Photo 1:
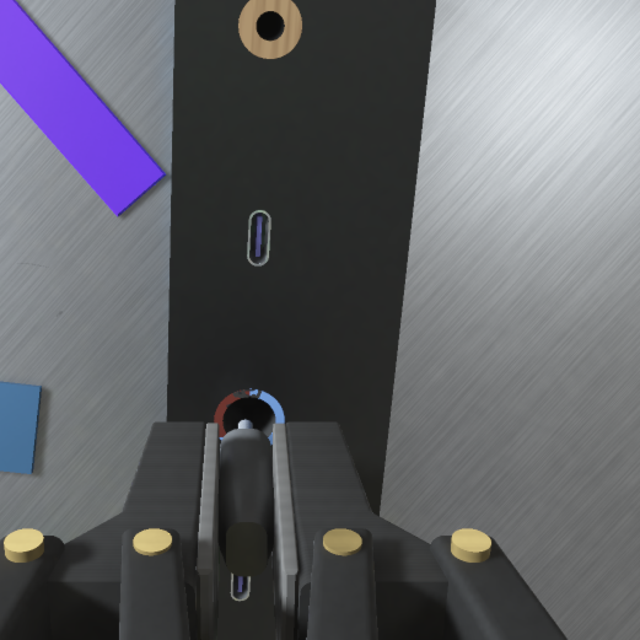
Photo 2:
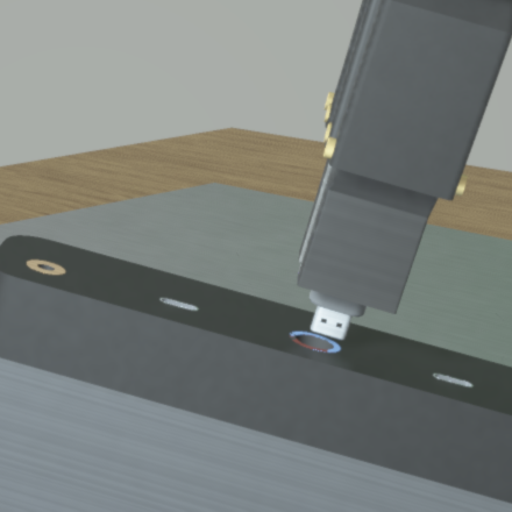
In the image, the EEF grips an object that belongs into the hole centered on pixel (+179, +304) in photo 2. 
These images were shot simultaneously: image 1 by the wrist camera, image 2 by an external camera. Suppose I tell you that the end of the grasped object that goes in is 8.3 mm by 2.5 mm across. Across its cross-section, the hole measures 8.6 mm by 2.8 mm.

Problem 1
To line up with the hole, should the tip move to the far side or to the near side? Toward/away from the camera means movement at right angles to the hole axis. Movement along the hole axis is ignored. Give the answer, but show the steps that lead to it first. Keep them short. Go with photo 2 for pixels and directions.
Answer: Photo 2: tip at (327, 334), hole at (179, 304)
Photo 1: tip at (245, 440), hole at (259, 238)
Let g be the gap along the axis, d the offset away from photo 2's camera, and s the offset to the right in photo 2
s ≈ 35.0 mm
In photo 2 it looks 2.0 mm out along the axis: 0.96 g + 0.28 d - 0.01 s = 2.0
In photo 1 it looks -8.0 mm across the axis (right is positive): 0.98 d - 0.2 s = -8.0
Solving: g = 2.7 mm, d = -1.0 mm
Final answer: far side

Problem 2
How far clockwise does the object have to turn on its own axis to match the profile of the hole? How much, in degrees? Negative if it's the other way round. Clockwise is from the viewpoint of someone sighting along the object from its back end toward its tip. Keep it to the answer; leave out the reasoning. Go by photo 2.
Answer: 3

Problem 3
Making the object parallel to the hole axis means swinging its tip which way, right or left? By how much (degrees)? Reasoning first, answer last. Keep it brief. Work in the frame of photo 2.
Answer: Tip at (327, 334)
10 mm back along its center line: (339, 294)
If it were straight, that would be at (338, 294)
The difference has a component of 1.3 px right
At about 4.39 px/mm, that's 1.3 / 4.39 = 0.3 mm
Its back end leans asin(0.3 / 10) = 2° that way, so its tip points left
Final answer: 2° right

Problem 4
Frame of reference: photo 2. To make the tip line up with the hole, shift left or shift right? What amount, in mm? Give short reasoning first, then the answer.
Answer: Tip at (327, 334), hole at (179, 304)
Gap along the axis ≈ 2.8 mm
Pushed straight in, it lands at (324, 345)
Its miss has a component of 150.8 px right
Scale that way ≈ 4.31 px/mm
Offset = 150.8 / 4.31 = 35.0 mm
Final answer: 35.0 mm left
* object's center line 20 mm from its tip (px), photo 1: (246, 507)
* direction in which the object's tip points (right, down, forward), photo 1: [0.00, -0.37, 0.93]
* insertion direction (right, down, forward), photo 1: [-0.03, -0.34, 0.94]
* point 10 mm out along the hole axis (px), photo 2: (189, 264)
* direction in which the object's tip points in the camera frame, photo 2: [-0.25, 0.93, 0.27]
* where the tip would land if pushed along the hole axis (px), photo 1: (244, 432)

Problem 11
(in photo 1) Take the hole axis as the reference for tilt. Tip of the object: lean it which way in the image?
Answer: Left
